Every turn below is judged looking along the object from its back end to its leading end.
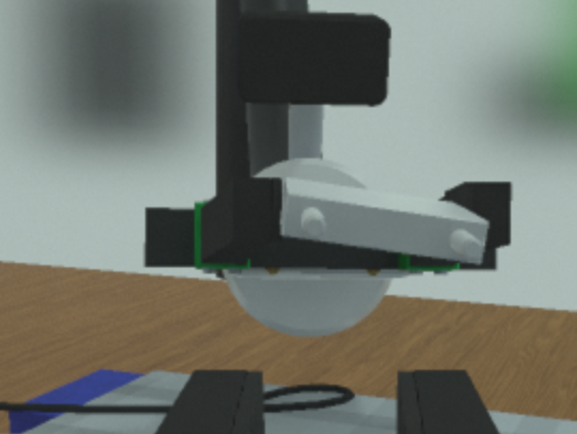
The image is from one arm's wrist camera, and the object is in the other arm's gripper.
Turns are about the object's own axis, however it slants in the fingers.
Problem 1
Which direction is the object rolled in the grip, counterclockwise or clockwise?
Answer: counterclockwise
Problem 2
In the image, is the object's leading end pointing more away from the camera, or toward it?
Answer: toward
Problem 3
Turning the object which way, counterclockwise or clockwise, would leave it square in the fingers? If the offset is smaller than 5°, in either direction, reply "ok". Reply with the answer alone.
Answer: clockwise
